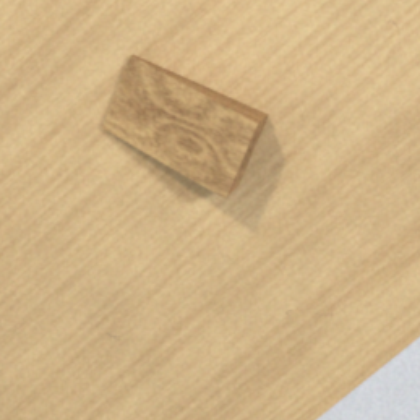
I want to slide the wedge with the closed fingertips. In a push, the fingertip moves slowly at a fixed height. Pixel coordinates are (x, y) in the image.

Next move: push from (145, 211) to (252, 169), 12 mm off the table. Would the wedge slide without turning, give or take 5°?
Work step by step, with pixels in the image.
In the image, it goes mostly right.
The center of mass is at (198, 131). Projected to the push's height, it's at (194, 133).
The push's line passes below the center of mass.
Pushing right, below the center of mass, turns it counterclockwise.
Answer: No.
